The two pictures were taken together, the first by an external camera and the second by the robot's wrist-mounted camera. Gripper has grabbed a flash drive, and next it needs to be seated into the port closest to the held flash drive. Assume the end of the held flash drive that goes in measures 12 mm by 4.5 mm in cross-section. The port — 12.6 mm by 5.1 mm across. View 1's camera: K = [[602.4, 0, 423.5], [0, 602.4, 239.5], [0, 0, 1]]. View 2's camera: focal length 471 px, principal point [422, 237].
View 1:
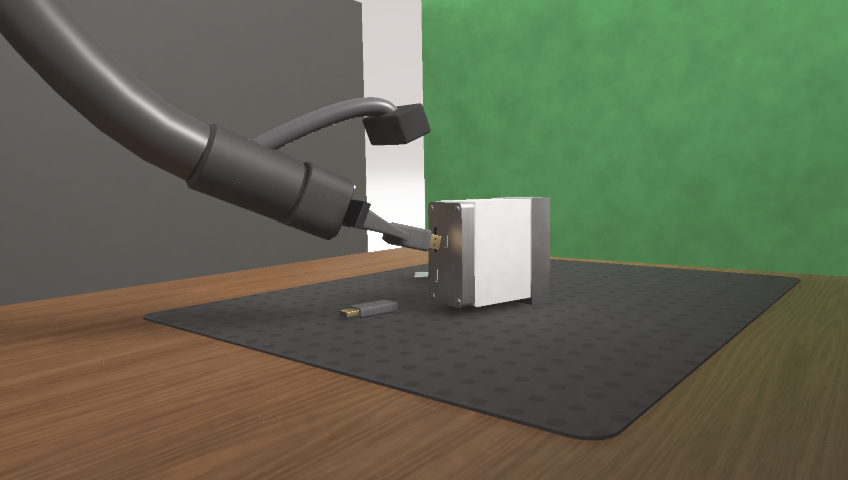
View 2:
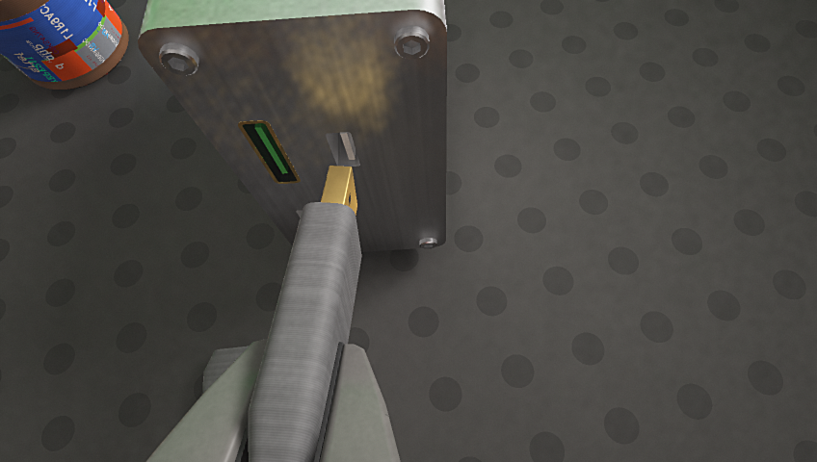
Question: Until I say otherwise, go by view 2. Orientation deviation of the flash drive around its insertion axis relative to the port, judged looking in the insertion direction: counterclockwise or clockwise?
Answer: clockwise
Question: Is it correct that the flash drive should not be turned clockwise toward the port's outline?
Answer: Yes
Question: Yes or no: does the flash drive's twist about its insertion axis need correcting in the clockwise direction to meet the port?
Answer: No
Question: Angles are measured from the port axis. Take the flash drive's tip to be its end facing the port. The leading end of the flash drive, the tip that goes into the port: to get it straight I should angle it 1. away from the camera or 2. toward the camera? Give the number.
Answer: 2
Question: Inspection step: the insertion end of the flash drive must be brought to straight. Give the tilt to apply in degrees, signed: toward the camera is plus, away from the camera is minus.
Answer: 12°
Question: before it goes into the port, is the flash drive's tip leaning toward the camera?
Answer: no
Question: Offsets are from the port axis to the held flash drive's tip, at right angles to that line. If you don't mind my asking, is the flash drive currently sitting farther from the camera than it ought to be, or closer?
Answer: farther
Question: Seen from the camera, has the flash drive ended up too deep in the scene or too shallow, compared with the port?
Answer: Too deep
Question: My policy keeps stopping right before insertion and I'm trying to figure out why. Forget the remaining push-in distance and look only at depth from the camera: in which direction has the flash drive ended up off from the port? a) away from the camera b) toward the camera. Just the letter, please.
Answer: a
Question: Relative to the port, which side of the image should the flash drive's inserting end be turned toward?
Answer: Left
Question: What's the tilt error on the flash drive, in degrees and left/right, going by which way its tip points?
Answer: 8° right
